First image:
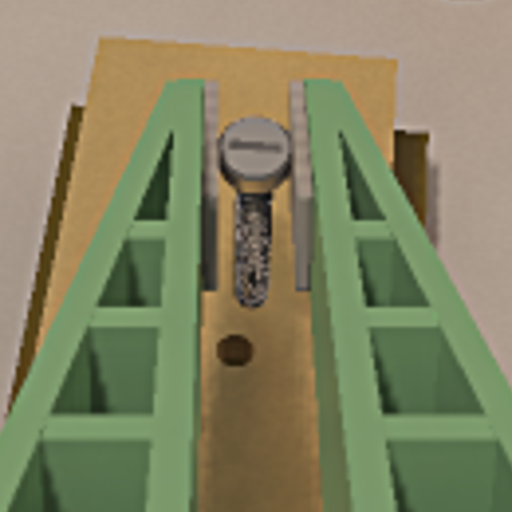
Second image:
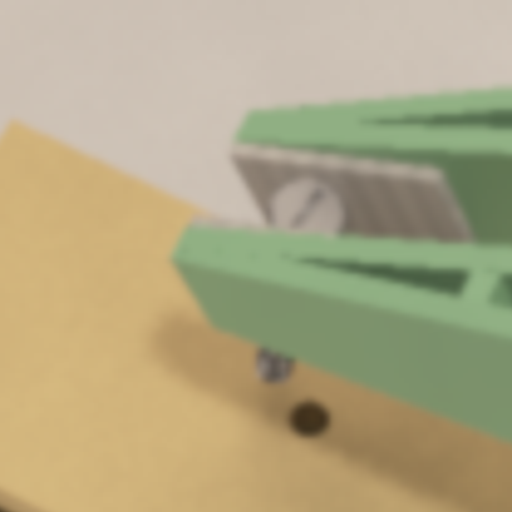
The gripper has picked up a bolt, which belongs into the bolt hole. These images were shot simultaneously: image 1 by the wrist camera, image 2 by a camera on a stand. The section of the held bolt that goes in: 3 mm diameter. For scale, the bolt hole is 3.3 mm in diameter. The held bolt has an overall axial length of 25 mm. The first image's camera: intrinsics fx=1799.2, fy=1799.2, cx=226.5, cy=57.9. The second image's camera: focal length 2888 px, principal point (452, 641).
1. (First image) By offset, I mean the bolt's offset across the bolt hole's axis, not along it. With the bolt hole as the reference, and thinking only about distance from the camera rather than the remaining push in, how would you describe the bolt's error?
Further from the camera than the target

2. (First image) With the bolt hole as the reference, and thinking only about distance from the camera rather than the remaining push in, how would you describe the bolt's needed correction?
Closer to the camera

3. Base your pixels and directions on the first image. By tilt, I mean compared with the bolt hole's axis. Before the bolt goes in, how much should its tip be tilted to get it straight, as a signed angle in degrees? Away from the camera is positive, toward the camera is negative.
-9°

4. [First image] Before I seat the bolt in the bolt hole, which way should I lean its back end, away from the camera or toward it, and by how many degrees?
Away from the camera, by 9 degrees.

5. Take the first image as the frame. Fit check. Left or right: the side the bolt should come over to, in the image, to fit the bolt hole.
Left

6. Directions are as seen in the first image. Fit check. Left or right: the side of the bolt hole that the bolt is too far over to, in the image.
Right
